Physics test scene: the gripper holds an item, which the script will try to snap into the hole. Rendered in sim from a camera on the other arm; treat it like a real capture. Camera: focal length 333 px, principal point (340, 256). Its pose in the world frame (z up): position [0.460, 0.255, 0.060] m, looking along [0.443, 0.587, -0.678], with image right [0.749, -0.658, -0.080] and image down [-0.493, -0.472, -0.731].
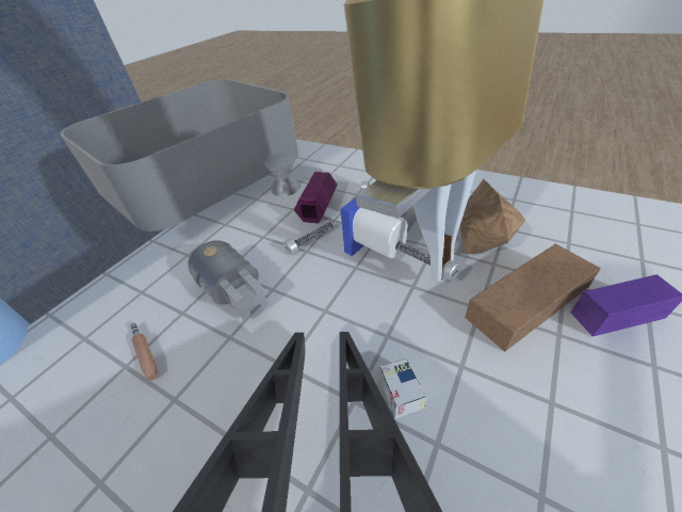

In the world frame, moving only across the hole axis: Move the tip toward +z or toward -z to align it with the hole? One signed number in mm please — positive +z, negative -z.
1.4
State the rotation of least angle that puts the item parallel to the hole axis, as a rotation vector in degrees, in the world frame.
[5, 1, 6]
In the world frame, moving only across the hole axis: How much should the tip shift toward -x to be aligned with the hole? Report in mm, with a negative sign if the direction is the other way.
1.5
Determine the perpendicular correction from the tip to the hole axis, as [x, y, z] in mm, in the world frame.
[-1.5, -0.2, 1.4]
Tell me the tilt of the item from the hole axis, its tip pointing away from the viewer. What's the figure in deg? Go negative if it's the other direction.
8.3
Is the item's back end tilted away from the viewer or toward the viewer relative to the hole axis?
toward
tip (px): (400, 246)
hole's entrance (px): (398, 245)
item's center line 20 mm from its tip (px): (424, 257)
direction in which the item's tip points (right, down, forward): [-0.66, -0.39, 0.64]
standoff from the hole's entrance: 1.1 mm
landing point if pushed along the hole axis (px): (399, 245)
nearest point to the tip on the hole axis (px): (399, 246)
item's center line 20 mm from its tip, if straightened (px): (426, 258)
